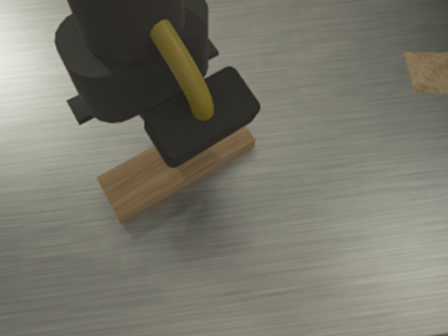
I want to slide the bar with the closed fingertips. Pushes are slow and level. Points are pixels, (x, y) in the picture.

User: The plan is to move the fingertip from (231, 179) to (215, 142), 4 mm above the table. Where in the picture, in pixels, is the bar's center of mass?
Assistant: (178, 161)

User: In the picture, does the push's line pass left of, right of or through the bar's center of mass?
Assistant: Right of it

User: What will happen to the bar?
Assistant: It slides, and turns counterclockwise by about 20° (seen from above).
